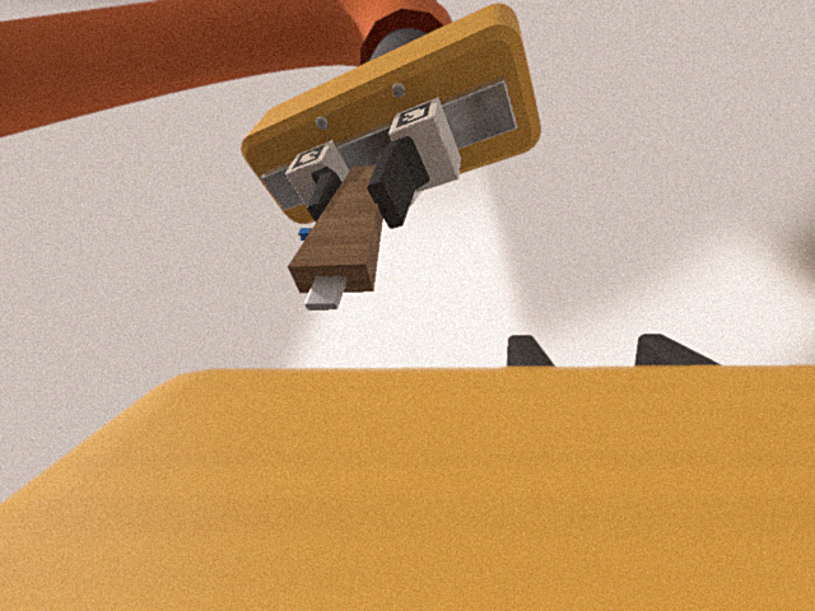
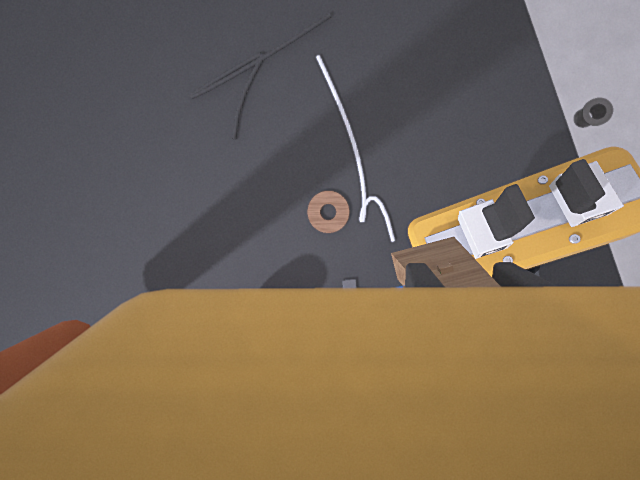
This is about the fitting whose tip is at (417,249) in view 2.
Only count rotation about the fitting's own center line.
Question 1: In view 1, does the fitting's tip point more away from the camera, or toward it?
toward

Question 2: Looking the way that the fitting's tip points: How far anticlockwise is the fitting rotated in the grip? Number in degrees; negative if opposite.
15

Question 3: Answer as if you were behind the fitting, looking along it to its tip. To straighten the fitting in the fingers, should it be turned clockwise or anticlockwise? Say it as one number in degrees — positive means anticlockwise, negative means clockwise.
-15
